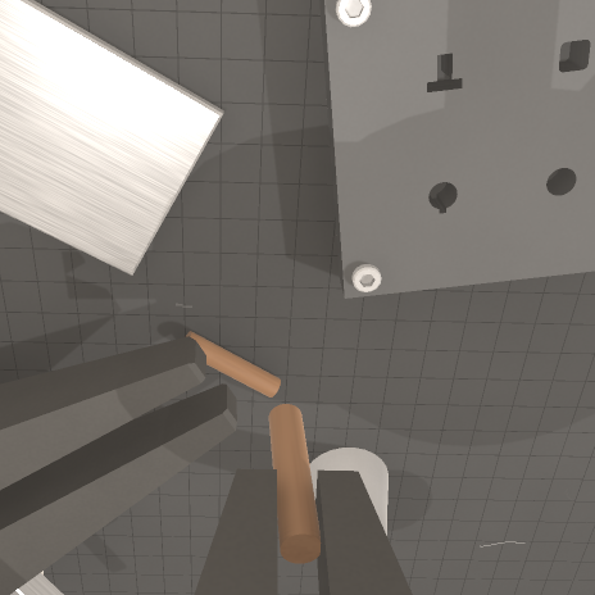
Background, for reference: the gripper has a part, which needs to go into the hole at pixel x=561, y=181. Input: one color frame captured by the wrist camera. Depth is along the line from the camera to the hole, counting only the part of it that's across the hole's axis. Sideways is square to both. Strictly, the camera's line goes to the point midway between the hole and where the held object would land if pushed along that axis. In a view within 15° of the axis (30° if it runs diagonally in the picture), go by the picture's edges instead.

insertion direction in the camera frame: [-0.01, -0.48, 0.87]
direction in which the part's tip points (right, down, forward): [-0.04, -0.47, 0.88]
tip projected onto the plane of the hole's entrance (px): [276, 286]
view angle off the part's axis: 39°
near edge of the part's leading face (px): [277, 405]
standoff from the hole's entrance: 48.7 mm
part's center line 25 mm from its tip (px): [298, 526]
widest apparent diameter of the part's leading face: 33 px
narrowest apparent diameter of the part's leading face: 26 px
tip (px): [285, 417]
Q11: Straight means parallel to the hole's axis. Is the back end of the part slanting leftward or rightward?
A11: It slants rightward.
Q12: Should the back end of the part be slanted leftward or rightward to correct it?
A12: It should be slanted leftward.
